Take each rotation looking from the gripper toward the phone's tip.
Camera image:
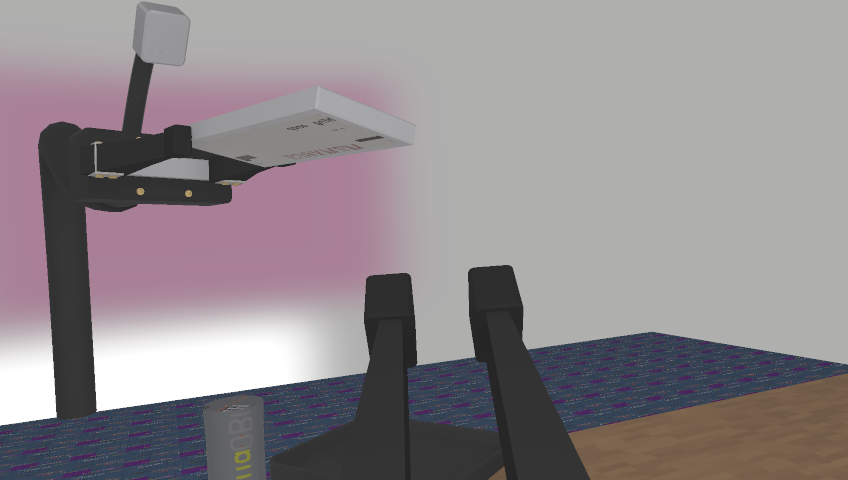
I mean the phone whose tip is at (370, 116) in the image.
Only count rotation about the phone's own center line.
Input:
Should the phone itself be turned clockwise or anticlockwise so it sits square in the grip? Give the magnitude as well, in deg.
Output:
10° clockwise
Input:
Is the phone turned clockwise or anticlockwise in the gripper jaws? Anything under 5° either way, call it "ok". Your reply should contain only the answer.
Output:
anticlockwise
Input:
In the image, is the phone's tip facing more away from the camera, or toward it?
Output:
toward
